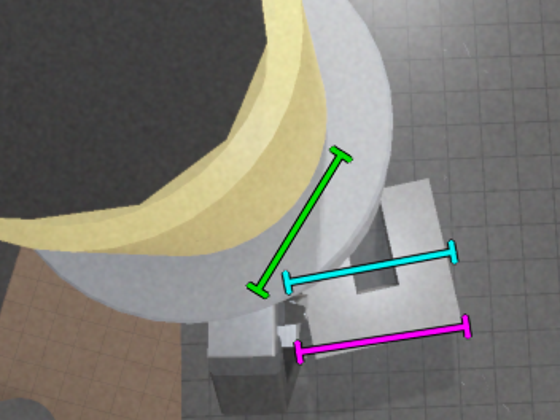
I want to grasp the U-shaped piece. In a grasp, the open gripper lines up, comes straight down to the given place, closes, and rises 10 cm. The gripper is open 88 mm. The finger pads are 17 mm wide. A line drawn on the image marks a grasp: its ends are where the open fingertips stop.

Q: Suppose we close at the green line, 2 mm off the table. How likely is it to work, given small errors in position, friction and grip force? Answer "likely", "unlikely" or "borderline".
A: unlikely
